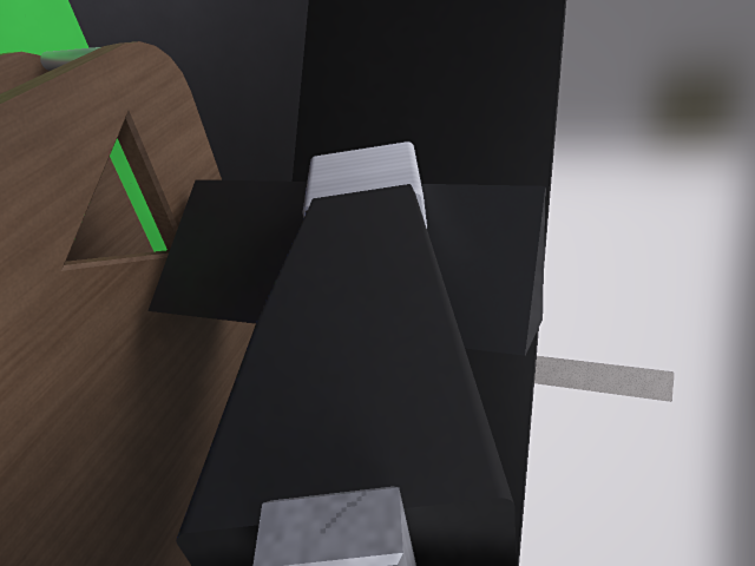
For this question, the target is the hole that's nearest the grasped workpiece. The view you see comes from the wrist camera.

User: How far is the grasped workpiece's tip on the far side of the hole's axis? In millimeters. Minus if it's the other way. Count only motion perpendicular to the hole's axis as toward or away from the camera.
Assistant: 21
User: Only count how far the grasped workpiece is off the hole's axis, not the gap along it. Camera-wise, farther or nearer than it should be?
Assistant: Farther
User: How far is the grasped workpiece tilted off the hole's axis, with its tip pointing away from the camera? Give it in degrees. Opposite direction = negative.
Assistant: 0
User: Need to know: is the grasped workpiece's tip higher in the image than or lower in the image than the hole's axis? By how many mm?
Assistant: lower, 11 mm
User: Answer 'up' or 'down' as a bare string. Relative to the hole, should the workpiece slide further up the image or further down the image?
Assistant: up
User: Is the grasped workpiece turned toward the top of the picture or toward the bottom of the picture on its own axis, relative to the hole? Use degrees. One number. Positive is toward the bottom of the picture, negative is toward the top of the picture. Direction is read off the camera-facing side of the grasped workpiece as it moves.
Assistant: 0
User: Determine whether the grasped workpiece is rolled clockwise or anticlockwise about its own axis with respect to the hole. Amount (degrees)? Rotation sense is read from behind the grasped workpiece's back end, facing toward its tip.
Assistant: 0 degrees
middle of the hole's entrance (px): [132, 212]
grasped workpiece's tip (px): [196, 260]
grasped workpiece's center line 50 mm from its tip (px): [363, 273]
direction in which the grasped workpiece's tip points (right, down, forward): [-0.93, -0.08, 0.35]
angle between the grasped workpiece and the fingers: 69 degrees
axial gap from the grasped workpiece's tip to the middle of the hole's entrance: 3 mm
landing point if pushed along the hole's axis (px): [186, 259]
